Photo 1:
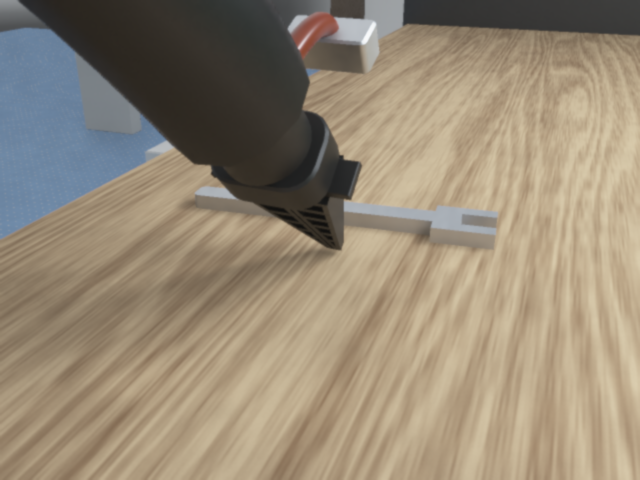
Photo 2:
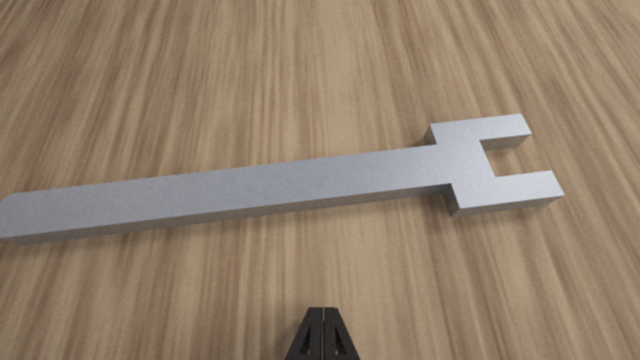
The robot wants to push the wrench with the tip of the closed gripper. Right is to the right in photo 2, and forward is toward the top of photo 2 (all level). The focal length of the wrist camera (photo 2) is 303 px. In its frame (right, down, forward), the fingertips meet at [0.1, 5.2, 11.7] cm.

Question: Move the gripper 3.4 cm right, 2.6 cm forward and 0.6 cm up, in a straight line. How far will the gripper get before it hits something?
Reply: All the way

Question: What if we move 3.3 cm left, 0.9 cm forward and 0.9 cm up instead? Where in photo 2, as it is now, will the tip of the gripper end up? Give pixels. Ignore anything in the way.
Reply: [236, 286]

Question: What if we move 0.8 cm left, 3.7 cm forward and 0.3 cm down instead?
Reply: [304, 224]
